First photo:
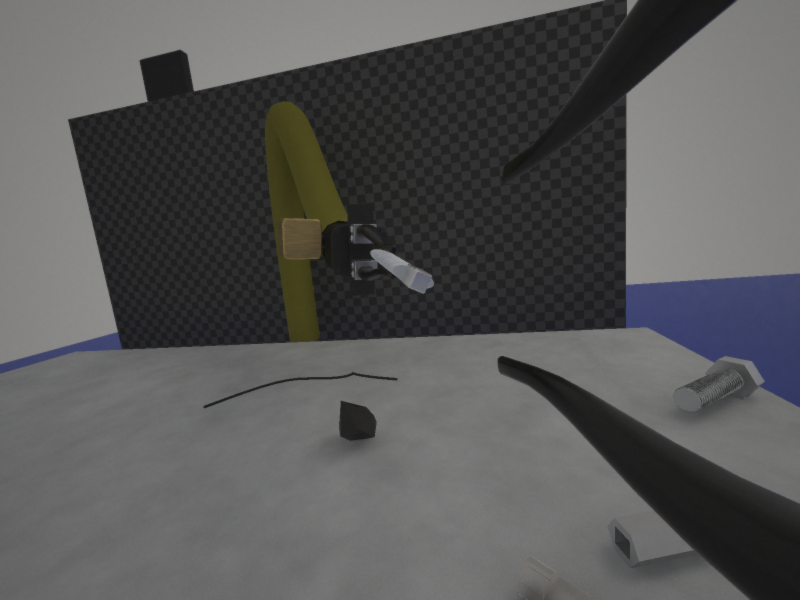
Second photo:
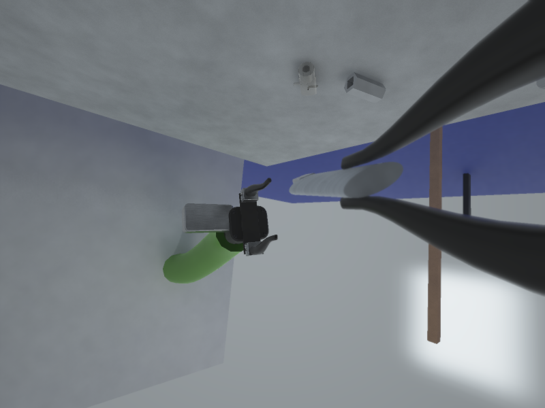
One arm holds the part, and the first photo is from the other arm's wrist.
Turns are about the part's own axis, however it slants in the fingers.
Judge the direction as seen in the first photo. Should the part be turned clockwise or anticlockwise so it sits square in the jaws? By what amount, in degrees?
Anticlockwise, 24 degrees

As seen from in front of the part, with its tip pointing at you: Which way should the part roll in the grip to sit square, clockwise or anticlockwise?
Anticlockwise

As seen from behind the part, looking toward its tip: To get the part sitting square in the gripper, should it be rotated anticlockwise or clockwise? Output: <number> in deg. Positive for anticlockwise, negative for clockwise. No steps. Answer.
-24

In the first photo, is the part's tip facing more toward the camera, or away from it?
Toward

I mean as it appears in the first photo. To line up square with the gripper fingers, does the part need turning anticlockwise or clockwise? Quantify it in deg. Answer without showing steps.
Anticlockwise, 24 degrees
